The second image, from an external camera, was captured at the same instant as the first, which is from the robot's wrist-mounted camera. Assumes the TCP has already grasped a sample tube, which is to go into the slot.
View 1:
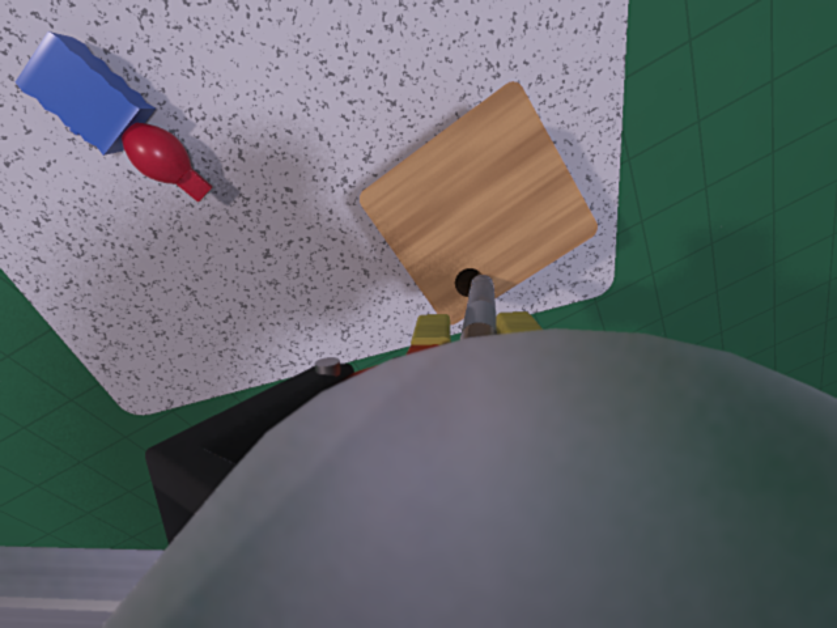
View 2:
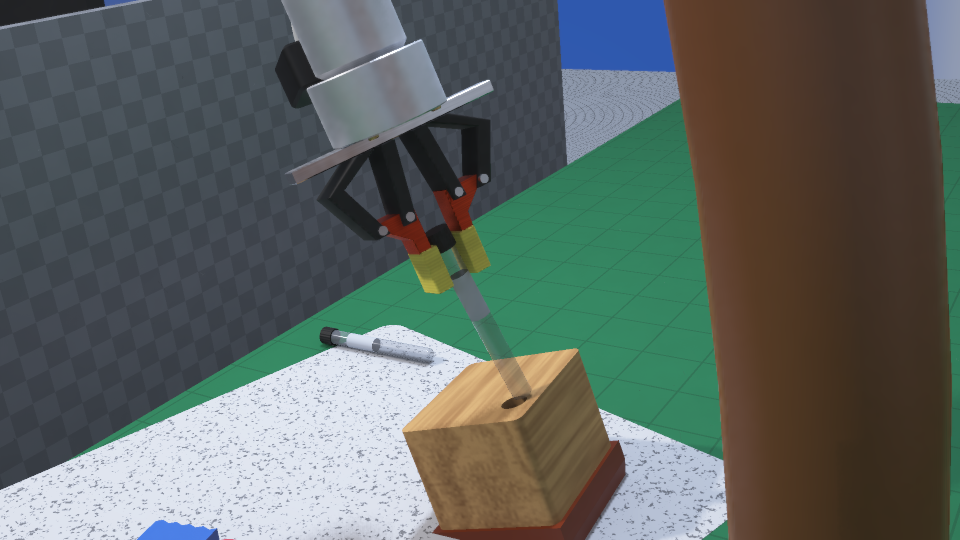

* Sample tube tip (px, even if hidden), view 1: (482, 285)
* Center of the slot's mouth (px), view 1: (469, 282)
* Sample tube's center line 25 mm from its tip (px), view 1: (481, 298)
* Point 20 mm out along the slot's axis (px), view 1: (474, 292)
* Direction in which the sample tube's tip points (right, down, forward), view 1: [0.17, -0.28, 0.94]
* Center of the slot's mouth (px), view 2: (514, 402)
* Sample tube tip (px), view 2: (522, 394)
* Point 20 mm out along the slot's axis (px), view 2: (501, 366)
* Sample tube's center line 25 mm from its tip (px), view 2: (501, 353)
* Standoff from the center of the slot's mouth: 1.9 mm
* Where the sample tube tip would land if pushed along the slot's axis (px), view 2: (524, 397)
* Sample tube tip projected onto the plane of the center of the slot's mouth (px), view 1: (481, 284)
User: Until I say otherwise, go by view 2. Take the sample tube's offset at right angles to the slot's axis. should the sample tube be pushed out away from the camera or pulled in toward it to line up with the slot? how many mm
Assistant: pulled in toward the camera, 1.4 mm
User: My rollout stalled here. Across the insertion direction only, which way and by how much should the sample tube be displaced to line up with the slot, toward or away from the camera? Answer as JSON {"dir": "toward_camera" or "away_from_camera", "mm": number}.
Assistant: {"dir": "toward_camera", "mm": 1.4}
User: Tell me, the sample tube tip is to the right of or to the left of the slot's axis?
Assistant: Right
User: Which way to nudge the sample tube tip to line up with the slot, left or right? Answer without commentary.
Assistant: Left
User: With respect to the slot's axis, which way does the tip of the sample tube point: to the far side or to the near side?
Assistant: Far side
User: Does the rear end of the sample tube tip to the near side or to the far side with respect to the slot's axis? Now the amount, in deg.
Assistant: Near side, 4°
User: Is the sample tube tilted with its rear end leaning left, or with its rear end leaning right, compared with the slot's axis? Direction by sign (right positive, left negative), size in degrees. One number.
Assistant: -8
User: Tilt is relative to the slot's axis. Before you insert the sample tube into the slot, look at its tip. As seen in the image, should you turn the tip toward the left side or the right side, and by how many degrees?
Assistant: The left side, 8 degrees
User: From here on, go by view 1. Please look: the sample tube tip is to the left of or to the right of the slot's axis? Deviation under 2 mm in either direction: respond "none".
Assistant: Right
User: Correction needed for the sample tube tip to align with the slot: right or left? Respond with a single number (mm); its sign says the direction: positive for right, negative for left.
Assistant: -5.7
